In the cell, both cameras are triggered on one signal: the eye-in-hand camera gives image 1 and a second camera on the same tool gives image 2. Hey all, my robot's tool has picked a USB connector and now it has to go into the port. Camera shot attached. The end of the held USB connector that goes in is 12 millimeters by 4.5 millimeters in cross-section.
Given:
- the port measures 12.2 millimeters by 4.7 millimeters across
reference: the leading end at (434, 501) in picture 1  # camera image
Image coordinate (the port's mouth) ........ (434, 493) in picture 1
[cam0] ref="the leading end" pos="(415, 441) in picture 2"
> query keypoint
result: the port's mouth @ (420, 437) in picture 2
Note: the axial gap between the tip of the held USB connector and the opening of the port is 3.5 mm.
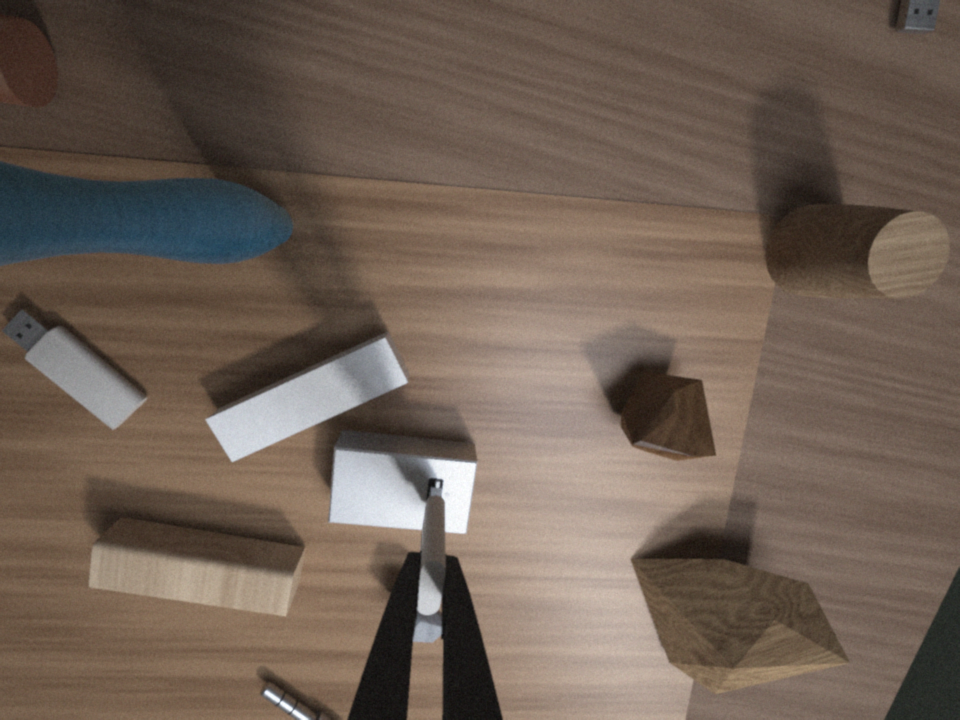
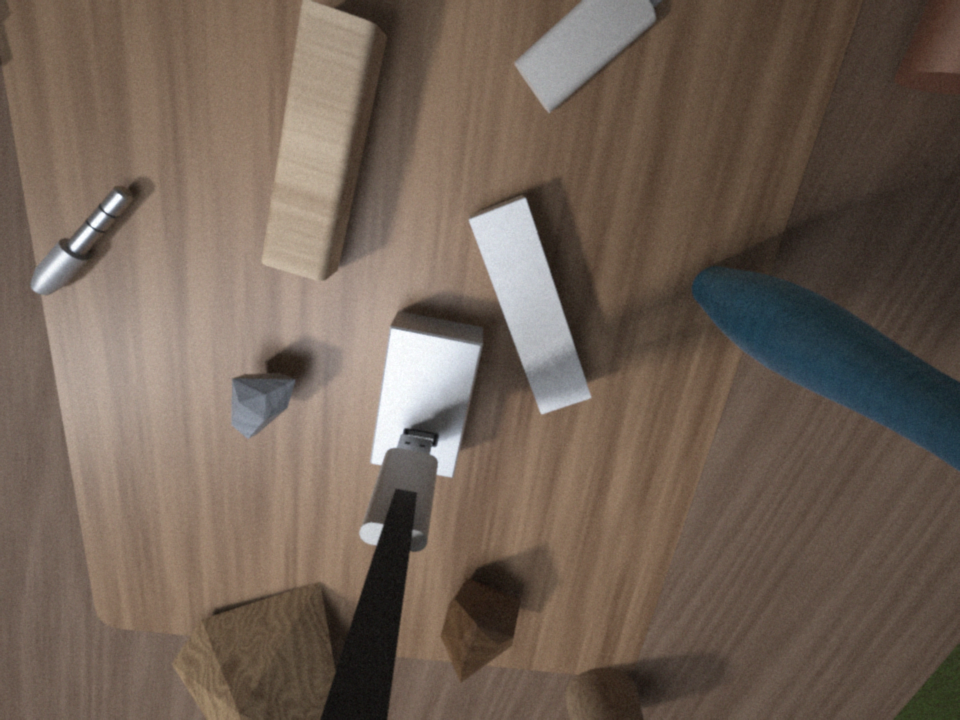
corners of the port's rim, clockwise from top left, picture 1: (430, 479), (442, 480), (438, 507), (426, 506)
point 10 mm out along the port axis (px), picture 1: (434, 506)
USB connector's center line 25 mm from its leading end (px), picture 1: (432, 536)
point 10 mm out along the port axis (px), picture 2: (417, 451)
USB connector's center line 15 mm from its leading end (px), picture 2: (410, 463)
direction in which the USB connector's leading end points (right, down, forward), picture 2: [0.00, -0.35, 0.94]
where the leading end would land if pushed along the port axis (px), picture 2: (416, 437)
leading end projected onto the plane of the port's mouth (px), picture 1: (434, 496)

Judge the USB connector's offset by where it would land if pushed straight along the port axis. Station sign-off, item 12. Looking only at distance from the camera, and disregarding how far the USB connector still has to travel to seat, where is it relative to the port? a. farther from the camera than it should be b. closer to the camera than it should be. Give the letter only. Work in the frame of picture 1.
a

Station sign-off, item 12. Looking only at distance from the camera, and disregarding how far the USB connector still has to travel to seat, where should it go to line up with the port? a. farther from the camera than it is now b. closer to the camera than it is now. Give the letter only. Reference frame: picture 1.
b

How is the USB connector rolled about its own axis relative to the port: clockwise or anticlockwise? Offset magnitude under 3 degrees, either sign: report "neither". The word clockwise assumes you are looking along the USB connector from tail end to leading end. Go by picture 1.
neither

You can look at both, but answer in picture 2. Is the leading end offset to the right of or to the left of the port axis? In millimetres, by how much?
1.4 mm left

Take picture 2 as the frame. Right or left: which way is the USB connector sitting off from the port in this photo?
left
